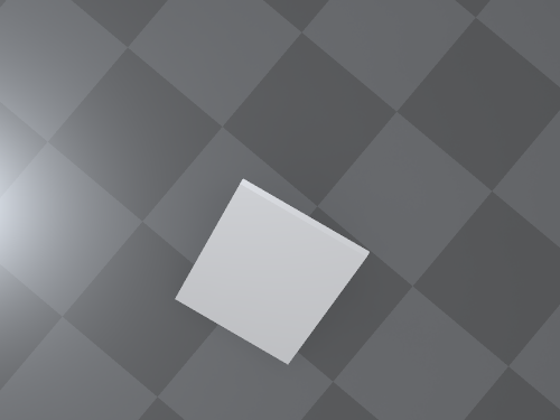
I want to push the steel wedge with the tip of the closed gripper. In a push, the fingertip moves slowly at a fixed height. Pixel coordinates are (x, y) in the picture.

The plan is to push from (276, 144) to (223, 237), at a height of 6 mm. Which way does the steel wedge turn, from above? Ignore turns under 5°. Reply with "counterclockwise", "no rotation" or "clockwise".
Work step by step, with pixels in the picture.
In the picture, it goes mostly down.
The center of mass is at (273, 261).
The push's line passes left of the center of mass.
Pushing down, left of the center of mass, turns it counterclockwise.
Answer: counterclockwise
